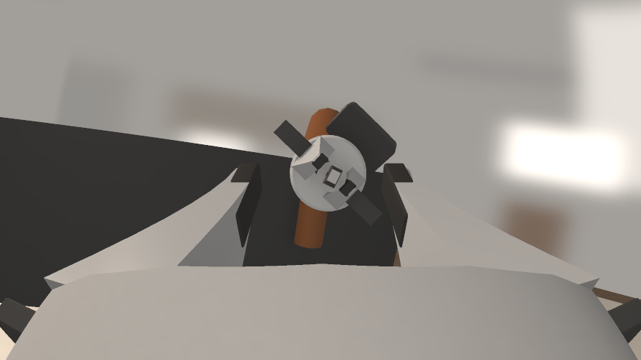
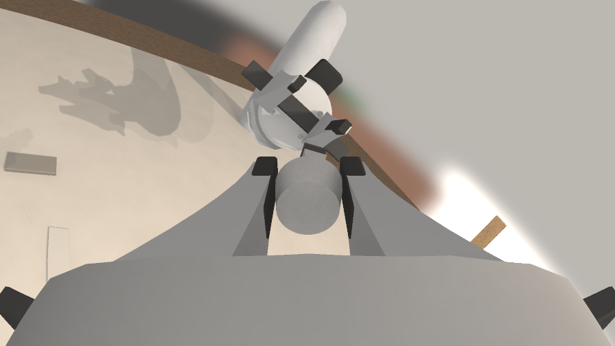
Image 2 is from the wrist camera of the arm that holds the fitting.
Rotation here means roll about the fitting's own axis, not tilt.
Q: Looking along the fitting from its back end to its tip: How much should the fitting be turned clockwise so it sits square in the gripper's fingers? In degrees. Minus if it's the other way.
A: -17
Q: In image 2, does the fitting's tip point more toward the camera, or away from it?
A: Away
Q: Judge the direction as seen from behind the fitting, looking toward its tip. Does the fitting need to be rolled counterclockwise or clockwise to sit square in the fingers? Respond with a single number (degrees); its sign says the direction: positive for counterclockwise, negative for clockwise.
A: 17
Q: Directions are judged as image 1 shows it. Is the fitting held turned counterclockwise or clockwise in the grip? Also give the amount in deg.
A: 17° counterclockwise
